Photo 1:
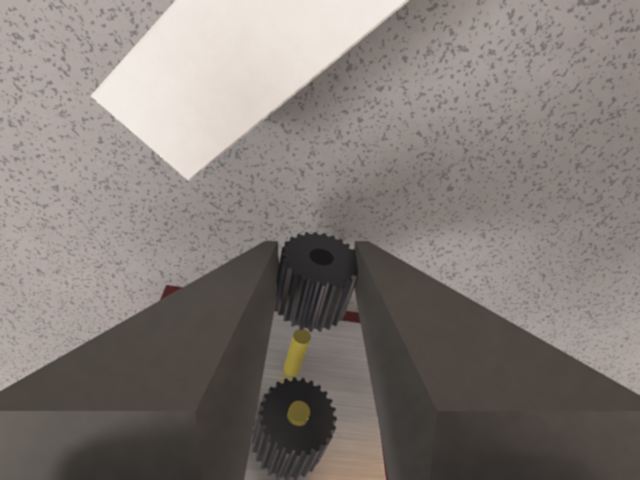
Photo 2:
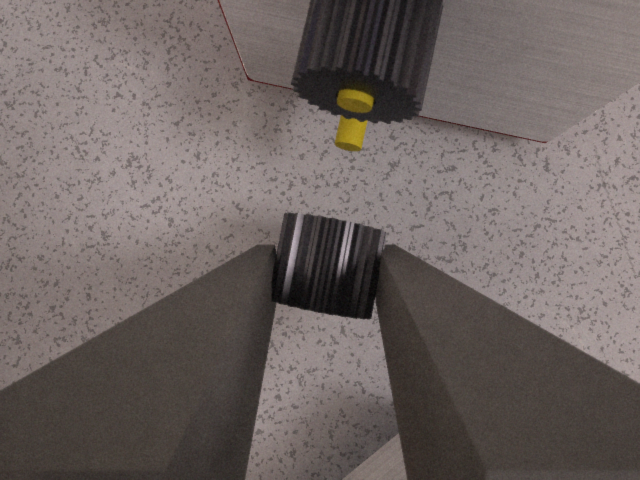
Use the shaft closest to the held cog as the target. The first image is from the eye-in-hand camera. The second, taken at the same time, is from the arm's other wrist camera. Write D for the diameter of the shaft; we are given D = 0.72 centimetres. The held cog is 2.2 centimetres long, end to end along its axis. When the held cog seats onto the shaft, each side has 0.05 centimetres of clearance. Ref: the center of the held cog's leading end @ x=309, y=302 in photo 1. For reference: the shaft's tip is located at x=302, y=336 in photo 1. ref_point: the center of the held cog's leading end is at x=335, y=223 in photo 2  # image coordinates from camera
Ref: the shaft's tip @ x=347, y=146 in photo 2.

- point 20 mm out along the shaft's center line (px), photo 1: x=312, y=303
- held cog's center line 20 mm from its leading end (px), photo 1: x=320, y=261
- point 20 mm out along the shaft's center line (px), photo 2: x=331, y=221
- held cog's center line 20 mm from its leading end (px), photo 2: x=320, y=300
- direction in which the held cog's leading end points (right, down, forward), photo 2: [0.19, -0.98, 0.06]
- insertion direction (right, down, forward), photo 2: [0.21, -0.97, 0.09]
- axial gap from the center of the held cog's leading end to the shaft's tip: 20.5 mm
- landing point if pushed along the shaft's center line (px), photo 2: x=352, y=147
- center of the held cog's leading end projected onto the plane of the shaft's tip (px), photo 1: x=299, y=335

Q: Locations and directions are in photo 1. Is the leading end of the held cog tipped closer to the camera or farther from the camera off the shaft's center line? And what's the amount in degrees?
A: closer, 1°

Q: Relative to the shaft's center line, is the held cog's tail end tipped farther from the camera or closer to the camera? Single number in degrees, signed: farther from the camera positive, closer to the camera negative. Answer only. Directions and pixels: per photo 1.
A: 1

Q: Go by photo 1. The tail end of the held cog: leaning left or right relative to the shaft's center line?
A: left

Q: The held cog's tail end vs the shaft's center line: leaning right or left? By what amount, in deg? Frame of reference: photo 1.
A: left, 2°

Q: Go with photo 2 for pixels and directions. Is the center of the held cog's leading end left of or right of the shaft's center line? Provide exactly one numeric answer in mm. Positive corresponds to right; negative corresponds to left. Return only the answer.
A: 1.1
